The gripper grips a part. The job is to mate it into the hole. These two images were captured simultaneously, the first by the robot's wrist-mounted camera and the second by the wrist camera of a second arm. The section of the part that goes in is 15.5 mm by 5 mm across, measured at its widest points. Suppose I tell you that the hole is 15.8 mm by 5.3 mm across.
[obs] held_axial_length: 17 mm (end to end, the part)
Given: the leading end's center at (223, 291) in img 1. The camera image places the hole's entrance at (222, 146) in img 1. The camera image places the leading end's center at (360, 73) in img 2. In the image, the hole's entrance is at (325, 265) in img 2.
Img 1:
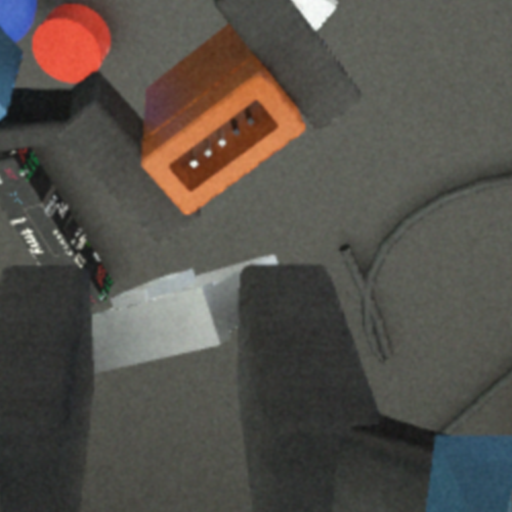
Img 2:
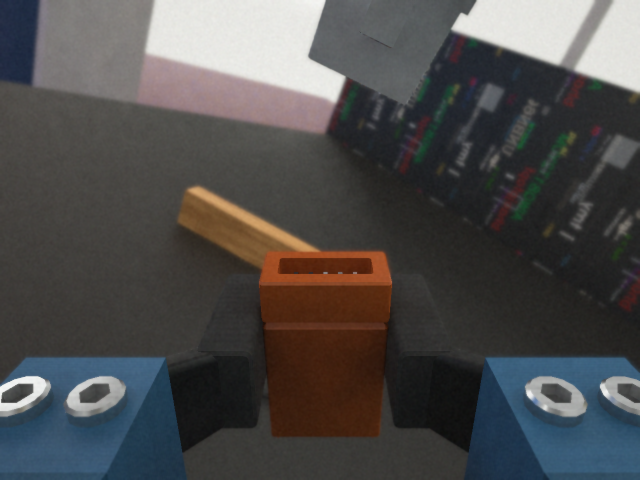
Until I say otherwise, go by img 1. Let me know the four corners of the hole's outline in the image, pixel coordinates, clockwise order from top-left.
(166, 166), (257, 98), (280, 126), (190, 193)
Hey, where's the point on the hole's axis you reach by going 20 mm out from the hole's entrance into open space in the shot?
(233, 205)
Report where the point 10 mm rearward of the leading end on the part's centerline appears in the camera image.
(176, 315)
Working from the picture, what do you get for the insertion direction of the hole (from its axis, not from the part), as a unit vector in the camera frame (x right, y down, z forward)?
[0.01, -0.38, 0.92]
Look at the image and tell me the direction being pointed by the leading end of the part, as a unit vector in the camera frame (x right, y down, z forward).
[0.55, -0.14, 0.83]
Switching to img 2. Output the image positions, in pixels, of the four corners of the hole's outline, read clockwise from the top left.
(280, 257), (370, 257), (373, 274), (277, 274)
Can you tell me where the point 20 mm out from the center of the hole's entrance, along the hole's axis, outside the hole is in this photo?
(325, 149)
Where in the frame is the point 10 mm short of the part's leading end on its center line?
(389, 9)
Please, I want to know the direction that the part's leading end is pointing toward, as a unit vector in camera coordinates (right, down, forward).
[-0.30, 0.50, 0.81]
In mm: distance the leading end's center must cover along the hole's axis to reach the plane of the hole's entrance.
30.1 mm
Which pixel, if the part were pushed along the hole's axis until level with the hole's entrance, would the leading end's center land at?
(354, 255)
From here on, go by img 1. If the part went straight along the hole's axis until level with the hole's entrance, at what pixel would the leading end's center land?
(210, 186)
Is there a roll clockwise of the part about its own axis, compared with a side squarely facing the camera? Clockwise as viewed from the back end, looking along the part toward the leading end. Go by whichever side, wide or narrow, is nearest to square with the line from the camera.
Yes
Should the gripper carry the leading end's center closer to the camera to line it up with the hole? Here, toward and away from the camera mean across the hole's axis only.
Yes
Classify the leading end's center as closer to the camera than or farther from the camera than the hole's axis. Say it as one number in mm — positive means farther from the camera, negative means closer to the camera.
+5.7
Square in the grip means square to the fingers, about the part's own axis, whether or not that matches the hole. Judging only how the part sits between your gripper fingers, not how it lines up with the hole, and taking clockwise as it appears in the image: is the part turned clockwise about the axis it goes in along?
No
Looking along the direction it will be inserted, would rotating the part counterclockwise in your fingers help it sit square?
No
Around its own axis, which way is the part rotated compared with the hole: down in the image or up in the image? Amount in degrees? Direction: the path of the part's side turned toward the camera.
13.3° down
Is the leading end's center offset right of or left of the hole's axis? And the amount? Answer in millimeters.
2.6 mm left
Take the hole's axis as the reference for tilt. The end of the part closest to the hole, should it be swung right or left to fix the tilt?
It should be swung left.
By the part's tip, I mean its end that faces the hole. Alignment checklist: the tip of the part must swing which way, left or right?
left
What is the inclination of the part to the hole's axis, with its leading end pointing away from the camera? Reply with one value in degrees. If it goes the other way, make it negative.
+18.2
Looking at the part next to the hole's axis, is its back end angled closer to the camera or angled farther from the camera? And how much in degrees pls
18.2° closer
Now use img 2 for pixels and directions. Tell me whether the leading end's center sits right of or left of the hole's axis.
Right
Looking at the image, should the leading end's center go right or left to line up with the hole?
Left
